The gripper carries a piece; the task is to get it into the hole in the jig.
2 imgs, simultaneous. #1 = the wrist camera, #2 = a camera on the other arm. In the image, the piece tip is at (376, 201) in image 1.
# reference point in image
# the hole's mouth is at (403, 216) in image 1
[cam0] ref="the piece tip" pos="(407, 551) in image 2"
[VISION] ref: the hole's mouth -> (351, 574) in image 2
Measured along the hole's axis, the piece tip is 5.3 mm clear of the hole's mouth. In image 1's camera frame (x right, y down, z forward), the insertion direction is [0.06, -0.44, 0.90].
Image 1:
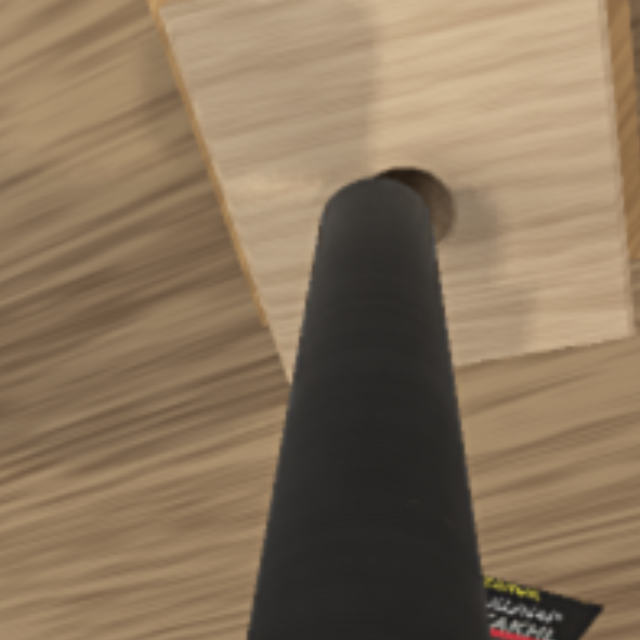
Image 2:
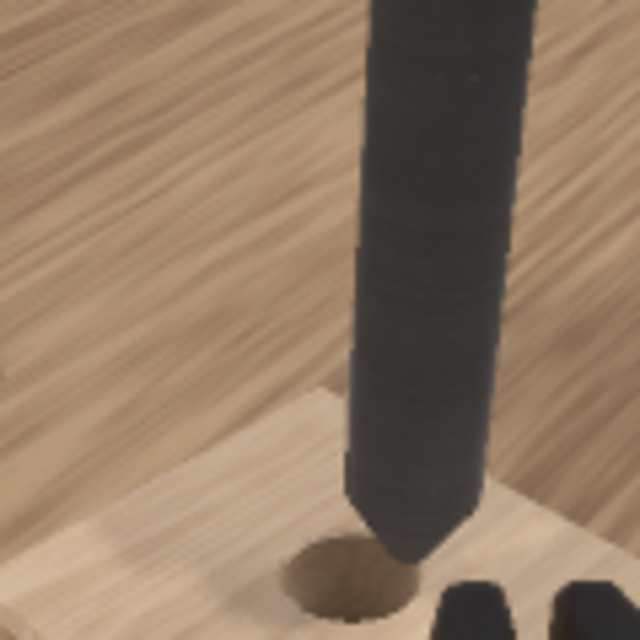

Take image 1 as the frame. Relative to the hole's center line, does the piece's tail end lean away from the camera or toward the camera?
Toward

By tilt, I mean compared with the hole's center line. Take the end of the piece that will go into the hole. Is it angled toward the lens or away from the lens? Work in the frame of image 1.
Away from the lens

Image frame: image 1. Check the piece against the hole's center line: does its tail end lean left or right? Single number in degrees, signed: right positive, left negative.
-1

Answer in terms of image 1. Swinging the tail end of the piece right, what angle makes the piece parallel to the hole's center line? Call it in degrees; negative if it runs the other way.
1

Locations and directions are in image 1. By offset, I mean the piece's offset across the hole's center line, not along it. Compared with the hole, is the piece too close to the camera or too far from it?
Too close

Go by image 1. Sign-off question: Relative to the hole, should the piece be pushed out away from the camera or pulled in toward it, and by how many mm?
Out away from the camera, 5.9 mm

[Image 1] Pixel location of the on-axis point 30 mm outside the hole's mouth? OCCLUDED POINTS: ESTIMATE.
(414, 326)

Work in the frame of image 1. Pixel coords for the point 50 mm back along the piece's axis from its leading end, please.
(372, 423)

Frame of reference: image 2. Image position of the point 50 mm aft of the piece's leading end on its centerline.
(437, 188)

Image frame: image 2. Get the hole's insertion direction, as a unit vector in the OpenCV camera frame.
[0.03, 0.81, 0.58]

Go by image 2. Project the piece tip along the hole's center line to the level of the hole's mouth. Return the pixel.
(407, 585)

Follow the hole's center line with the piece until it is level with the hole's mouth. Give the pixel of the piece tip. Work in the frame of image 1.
(375, 186)

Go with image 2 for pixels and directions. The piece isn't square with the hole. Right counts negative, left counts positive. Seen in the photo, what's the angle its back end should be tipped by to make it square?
3°

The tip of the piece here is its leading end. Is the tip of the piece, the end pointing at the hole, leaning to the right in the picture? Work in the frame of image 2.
No
